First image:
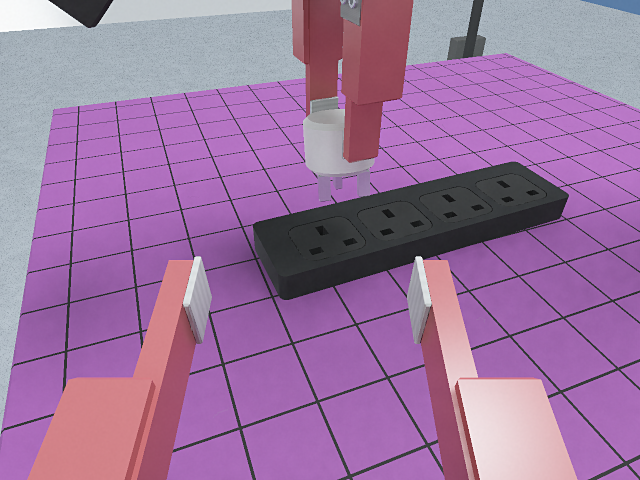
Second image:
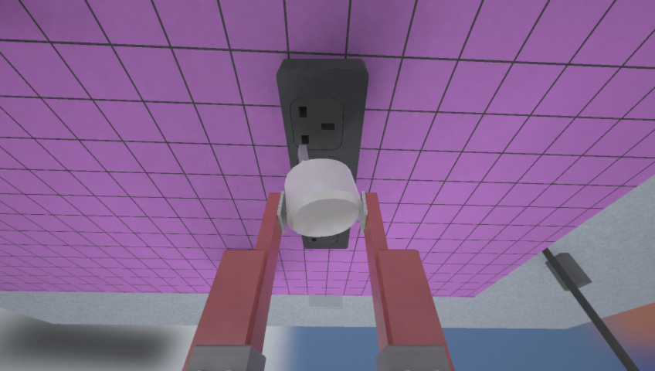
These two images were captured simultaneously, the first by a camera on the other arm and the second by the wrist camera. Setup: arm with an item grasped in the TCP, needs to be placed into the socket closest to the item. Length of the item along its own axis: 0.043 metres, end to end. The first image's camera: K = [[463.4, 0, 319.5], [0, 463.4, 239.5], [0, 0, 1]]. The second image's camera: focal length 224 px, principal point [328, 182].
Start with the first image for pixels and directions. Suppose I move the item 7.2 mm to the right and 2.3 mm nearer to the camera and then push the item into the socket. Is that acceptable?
No. That move goes the wrong way. Swing the item's back end 4° to the right and 10° nearer to the camera, pivoting on its tip. Twist it 13° anticlockwise, as seen from its back end. Move the item 7.2 mm to the left and 2.3 mm nearer to the camera. Then push it straight in.
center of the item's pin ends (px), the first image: [340, 191]
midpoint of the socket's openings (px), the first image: [326, 237]
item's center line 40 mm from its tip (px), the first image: [338, 121]
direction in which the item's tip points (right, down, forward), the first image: [0.05, 0.88, 0.47]
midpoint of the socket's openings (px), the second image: [317, 126]
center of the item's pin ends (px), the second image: [314, 163]
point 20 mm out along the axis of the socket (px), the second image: [316, 143]
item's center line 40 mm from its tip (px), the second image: [325, 215]
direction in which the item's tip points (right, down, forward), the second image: [-0.18, -0.71, 0.68]
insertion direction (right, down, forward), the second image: [0.00, -0.71, 0.70]
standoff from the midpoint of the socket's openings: 31.4 mm
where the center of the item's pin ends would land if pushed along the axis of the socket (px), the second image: [316, 135]
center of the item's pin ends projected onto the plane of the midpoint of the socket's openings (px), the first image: [338, 235]
